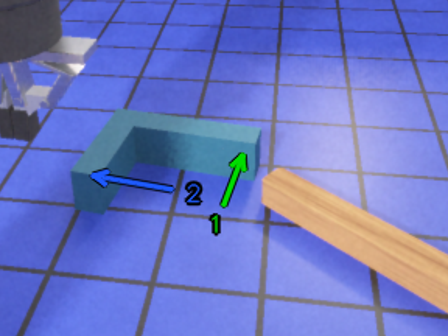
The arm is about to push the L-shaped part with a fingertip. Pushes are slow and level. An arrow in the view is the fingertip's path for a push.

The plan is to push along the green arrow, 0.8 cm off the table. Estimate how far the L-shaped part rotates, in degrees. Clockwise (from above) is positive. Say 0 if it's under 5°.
-19
